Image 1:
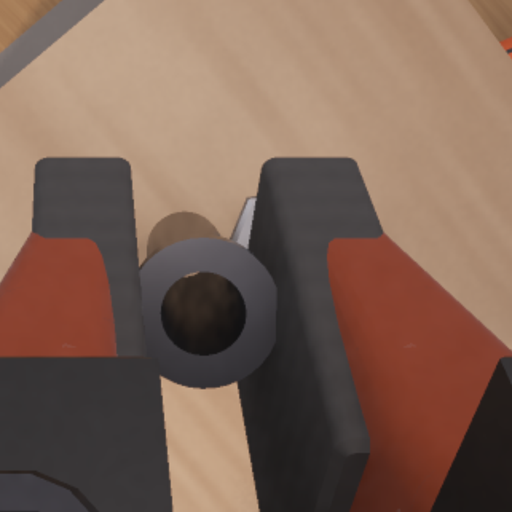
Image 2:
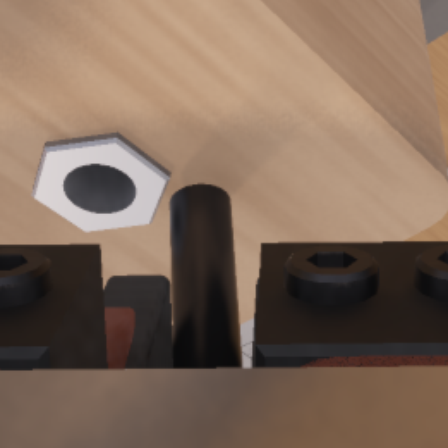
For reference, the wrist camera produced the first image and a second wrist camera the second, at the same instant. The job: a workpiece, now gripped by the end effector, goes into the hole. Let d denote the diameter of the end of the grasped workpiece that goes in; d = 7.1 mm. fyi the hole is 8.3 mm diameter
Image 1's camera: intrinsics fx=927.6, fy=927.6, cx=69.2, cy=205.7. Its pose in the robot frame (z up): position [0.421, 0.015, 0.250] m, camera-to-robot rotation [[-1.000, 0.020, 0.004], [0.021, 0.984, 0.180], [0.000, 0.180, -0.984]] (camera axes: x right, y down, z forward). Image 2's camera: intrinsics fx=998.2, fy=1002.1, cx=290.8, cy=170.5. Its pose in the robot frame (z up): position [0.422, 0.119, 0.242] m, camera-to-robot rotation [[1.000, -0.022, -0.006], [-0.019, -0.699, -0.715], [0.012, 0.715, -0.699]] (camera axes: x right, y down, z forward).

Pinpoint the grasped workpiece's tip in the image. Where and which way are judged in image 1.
(184, 248)
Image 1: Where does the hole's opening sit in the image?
(302, 265)
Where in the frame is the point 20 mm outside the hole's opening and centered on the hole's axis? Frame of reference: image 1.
(368, 330)
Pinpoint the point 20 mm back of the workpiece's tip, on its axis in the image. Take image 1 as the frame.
(195, 285)
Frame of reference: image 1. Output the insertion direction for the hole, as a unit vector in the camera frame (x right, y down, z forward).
[0.00, -0.18, 0.98]
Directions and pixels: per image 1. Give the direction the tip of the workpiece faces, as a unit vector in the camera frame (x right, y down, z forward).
[0.08, -0.09, 0.99]
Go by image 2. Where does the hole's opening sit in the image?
(99, 189)
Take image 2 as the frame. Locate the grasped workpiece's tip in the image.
(200, 203)
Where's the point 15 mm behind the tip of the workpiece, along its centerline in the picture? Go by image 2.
(205, 316)
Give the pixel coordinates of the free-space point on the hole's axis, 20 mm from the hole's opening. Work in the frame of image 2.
(75, 335)
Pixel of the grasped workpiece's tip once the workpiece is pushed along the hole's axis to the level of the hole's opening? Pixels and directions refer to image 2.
(200, 199)
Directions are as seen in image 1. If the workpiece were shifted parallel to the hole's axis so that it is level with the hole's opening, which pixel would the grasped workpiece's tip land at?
(183, 247)
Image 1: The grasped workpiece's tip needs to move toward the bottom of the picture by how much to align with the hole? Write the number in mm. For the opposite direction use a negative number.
1.8
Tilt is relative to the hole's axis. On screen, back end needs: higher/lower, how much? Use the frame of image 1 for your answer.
Lower, 5°
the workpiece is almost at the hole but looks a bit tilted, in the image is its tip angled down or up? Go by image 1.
its tip is angled down.
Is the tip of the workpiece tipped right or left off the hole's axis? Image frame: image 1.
right
